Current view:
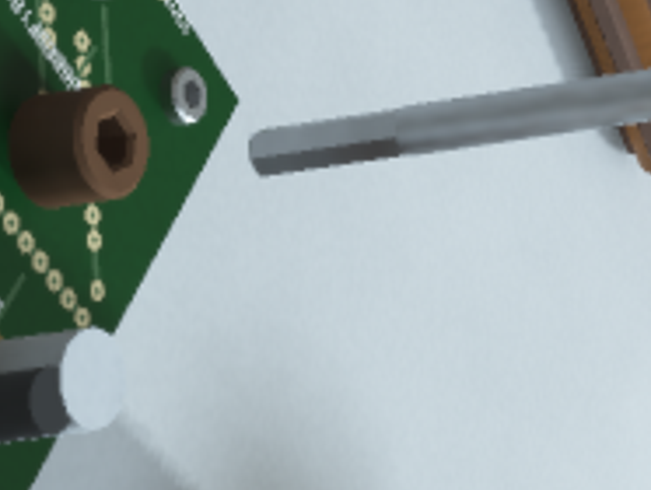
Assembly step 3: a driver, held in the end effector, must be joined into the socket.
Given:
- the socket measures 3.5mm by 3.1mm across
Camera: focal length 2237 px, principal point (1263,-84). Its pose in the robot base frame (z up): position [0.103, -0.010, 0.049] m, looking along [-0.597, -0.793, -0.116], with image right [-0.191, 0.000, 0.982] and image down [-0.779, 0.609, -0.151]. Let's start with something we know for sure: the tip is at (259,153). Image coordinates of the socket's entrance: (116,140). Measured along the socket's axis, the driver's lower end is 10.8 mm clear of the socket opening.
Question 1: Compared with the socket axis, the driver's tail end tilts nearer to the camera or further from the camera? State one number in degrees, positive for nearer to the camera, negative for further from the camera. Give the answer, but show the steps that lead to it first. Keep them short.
If it were straight, the driver would be seen about 59° from end-on
It's seen about 59° from end-on
Its tail end leans 59 - 59 = 0°
=> 0

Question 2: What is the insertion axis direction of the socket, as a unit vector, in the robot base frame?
[0.00, 0.00, -1.00]

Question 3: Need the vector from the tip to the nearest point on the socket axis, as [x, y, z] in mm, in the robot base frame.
[0.5, -2.9, 0.0]

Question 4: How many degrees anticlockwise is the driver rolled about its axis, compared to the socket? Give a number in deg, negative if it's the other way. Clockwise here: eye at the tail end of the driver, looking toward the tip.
0

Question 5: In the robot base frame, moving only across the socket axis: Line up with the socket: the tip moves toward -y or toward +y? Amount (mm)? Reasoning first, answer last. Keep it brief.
Move toward the bottom of the picture ≈ -2.2 mm, along [-0.78, 0.63, 0.00]
Move further from the camera ≈ 2.0 mm, along [-0.63, -0.78, 0.00]
y: -2.2 × 0.63 + 2.0 × -0.78 = -2.9 mm
=> -y, 2.9 mm

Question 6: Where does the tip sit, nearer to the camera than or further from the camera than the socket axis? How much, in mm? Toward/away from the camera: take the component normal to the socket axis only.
nearer, 2.0 mm

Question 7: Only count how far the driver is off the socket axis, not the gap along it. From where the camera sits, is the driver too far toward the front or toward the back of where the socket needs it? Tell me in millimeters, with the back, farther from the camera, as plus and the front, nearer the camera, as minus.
-2.0 mm
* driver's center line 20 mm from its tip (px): (559,108)
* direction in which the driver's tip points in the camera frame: [-0.98, 0.15, 0.12]
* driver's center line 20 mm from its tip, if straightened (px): (559,108)
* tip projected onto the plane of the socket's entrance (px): (101,177)
